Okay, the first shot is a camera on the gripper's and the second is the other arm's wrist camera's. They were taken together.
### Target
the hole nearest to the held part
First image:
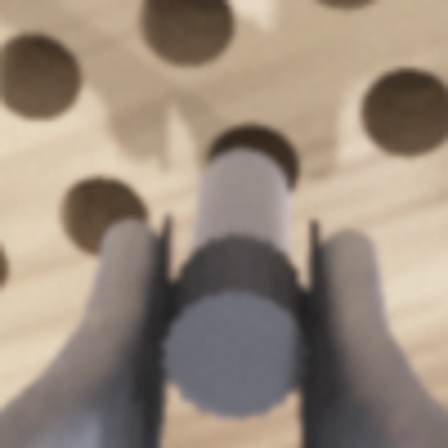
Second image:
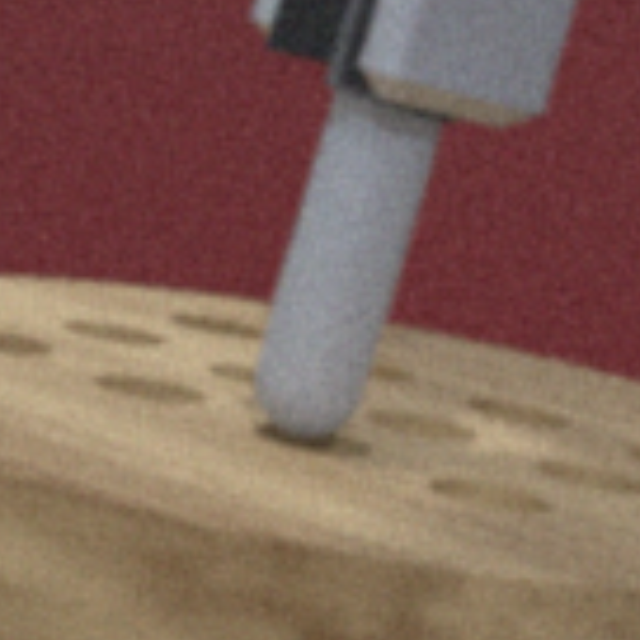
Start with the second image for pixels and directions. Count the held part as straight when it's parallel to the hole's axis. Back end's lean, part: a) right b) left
a

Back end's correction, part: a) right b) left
b

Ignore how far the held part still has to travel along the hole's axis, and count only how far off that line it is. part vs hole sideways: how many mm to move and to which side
1.7 mm, right
